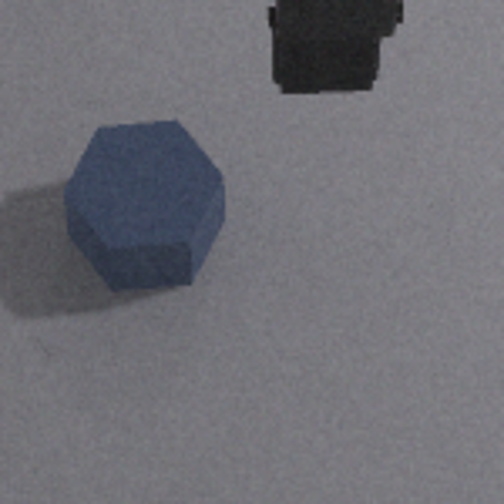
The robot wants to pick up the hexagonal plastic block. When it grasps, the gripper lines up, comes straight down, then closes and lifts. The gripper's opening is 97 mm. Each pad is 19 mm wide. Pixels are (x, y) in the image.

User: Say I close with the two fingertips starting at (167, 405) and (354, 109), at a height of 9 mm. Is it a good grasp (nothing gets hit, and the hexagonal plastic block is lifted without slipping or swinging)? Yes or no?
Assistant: No
